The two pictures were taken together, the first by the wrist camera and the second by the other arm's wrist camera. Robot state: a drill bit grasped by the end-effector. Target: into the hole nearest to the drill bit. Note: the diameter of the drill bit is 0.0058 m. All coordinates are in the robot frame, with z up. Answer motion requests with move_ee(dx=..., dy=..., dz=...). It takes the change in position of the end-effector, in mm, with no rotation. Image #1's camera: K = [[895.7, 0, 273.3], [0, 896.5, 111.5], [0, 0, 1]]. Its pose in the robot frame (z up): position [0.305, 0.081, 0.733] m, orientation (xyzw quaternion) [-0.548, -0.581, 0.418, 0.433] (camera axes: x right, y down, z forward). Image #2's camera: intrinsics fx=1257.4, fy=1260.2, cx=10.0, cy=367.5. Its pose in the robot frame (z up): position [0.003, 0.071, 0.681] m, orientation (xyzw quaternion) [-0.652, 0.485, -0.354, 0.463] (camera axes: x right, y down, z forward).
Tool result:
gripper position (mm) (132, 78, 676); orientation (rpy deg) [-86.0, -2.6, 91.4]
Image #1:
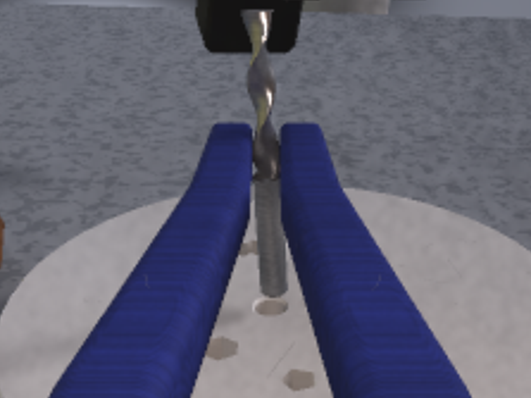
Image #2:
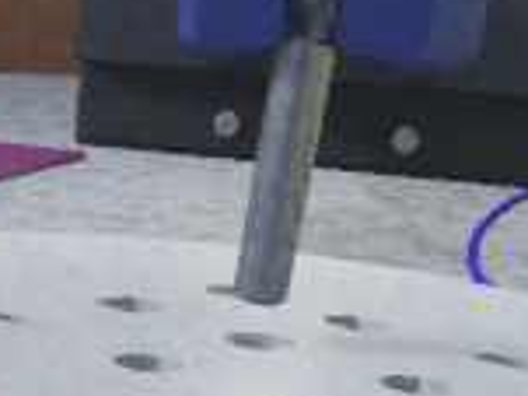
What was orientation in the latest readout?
[-86.0, -2.6, 91.4]
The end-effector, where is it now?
(132, 78, 676)
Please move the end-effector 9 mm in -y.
move_ee(dx=0, dy=-9, dz=0)
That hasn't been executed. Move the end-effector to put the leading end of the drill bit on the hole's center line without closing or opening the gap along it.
move_ee(dx=-1, dy=-1, dz=0)
